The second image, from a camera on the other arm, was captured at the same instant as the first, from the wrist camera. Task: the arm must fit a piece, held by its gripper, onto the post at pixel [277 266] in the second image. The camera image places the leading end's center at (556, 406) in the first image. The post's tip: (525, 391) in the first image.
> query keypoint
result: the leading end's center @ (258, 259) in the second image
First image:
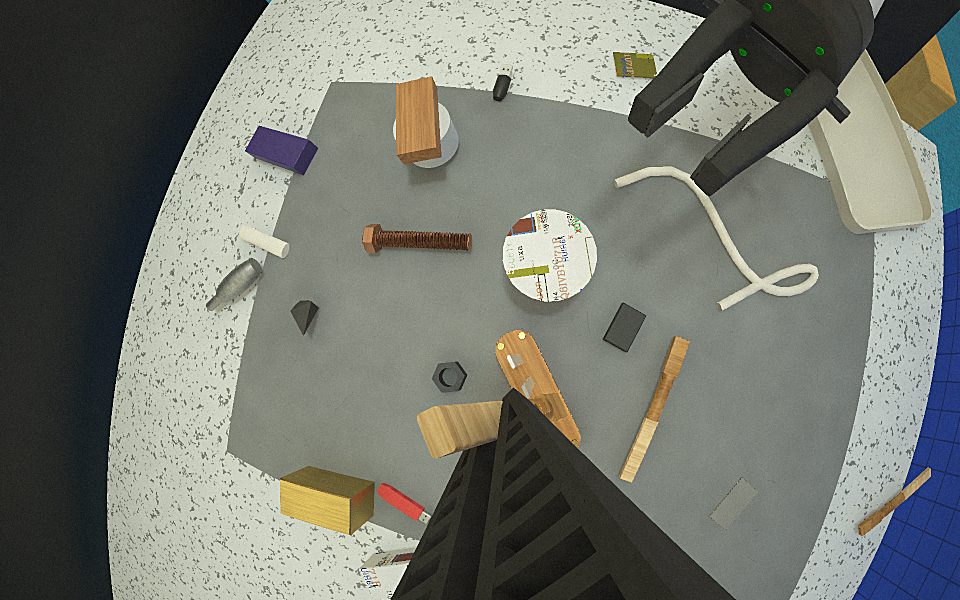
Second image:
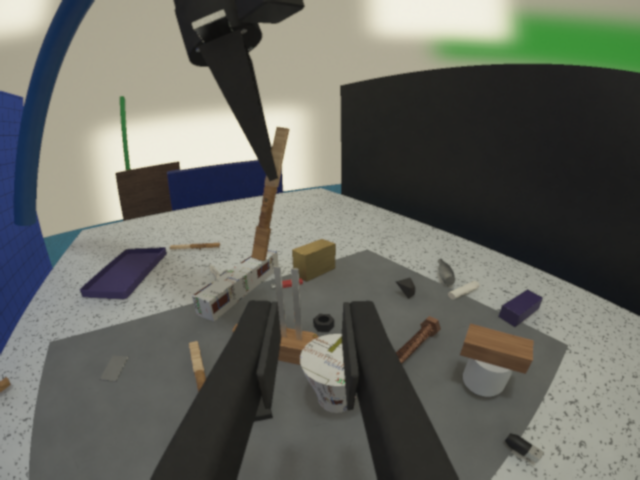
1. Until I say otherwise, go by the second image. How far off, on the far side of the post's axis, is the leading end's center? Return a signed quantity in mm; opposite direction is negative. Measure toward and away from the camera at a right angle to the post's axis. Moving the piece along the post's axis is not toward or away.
-3.7

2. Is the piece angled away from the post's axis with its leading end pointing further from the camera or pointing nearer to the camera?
nearer

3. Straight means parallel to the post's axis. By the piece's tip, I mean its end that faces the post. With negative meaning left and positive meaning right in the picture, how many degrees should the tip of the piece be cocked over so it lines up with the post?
14°

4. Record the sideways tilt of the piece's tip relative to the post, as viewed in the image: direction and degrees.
Left, 14°

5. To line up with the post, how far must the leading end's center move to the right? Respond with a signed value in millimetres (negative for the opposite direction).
13.7

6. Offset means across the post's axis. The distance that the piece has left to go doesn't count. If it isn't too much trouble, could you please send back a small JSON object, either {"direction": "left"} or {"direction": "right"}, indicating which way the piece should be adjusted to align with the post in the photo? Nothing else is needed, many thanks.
{"direction": "right"}

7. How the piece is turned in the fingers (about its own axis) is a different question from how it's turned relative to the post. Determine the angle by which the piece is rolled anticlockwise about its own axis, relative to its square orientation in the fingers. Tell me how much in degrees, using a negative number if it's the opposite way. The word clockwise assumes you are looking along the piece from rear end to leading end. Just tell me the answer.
-19

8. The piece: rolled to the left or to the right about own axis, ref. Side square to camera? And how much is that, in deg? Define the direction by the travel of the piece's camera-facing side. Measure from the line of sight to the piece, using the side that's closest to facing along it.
Hard to tell from this view: probably between 29° left and 5° right. I'd look again from closer, or from another side.
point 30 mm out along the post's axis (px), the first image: (521, 400)
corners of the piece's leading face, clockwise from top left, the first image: (545, 398), (557, 392), (568, 415), (555, 421)
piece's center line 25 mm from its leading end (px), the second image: (263, 227)
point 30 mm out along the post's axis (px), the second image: (274, 230)
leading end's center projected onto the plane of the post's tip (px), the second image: (260, 270)
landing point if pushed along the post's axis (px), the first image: (555, 403)

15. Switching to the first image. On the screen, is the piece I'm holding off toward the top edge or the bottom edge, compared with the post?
bottom
